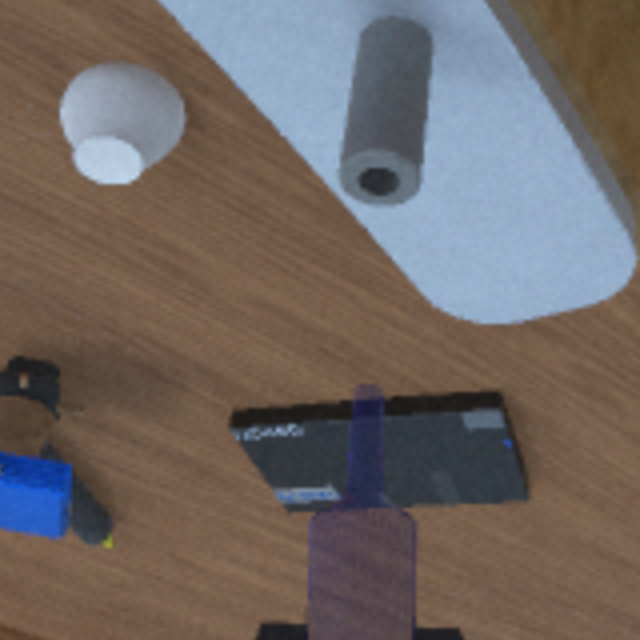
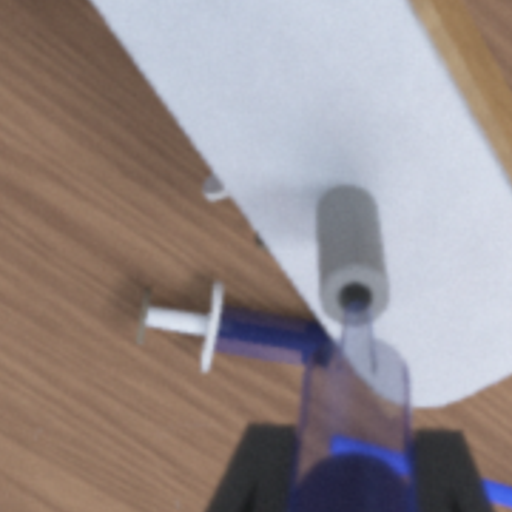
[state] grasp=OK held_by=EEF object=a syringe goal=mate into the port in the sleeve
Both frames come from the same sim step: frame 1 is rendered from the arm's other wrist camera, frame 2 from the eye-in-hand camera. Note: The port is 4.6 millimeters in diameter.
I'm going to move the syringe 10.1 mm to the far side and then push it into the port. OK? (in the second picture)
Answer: Not yet. Tilt the syringe's tail end 3 deg right and 5 deg to the far side, pivoting on its tip. Then make that move, and guide it straight in.
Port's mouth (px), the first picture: x=379, y=181
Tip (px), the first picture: x=368, y=391
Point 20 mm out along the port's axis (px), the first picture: x=361, y=328
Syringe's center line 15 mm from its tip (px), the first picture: x=364, y=522
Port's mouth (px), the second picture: x=354, y=297
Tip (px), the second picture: x=358, y=314
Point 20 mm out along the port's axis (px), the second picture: x=363, y=386
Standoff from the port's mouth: 20.8 mm
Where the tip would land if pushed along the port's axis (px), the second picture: x=349, y=225
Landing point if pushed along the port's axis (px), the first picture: x=384, y=241
